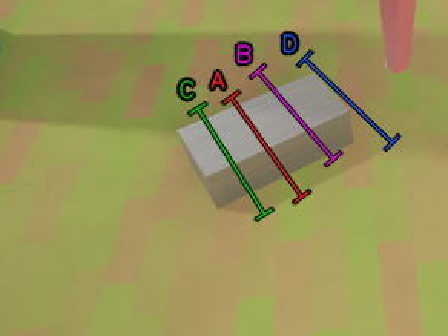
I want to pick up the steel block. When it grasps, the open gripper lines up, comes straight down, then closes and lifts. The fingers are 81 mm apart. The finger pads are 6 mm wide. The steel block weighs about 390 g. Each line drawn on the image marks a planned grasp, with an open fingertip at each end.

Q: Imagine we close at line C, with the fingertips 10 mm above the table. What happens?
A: It's held firmly, and lifts cleanly.
